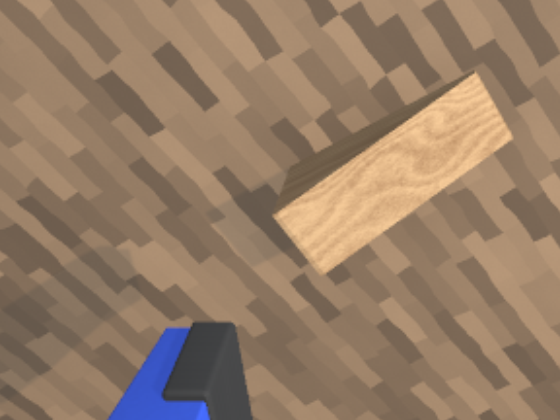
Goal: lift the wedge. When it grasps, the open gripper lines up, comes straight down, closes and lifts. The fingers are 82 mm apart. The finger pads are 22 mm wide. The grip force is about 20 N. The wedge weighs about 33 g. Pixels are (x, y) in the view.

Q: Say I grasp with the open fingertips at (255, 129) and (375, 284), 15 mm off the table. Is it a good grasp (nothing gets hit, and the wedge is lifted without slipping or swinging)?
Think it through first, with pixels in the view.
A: Way in: clear.
The fingers overlap it by 23 mm from their tips.
Width at the pads: 30 mm
Once gripped, the pads press on it head-on.
Weight: about 33 g
Center of mass: (371, 179), 25 mm horizontally from the middle of where it's gripped
The pads can hold that.
Answer: Yes.
